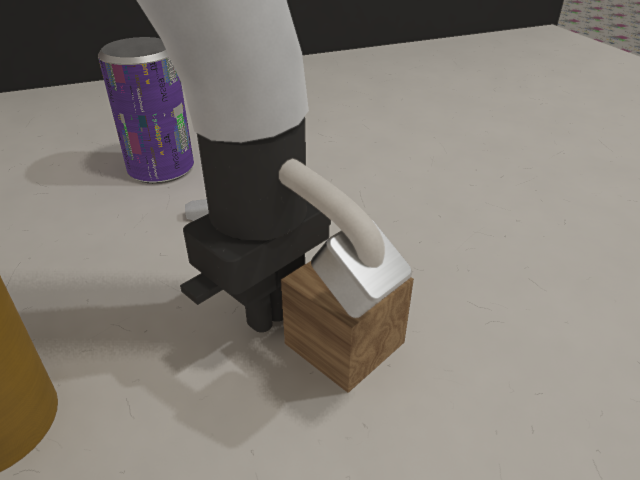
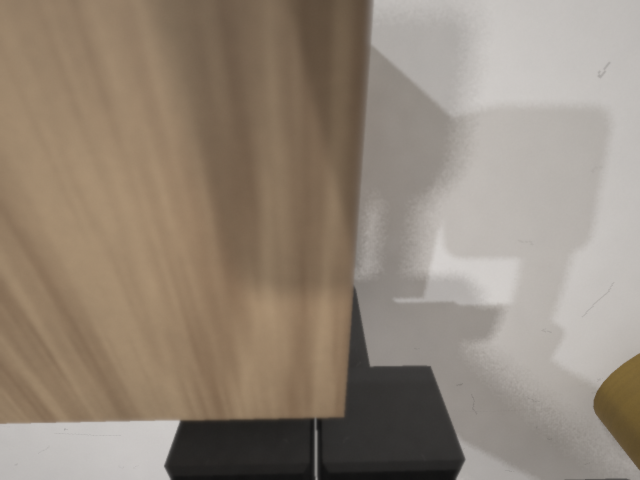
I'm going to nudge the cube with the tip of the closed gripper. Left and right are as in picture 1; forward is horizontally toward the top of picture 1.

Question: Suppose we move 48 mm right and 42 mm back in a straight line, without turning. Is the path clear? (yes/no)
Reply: no
